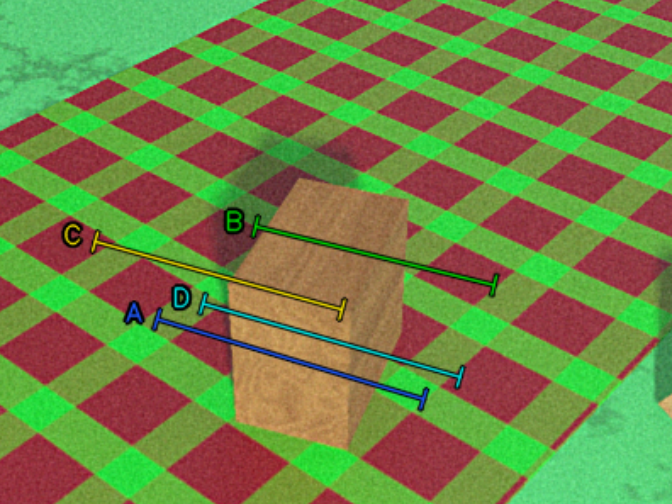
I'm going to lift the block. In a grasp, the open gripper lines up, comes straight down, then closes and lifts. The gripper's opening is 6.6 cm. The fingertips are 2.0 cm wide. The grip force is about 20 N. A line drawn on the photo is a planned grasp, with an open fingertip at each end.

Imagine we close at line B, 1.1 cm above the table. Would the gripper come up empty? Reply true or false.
true
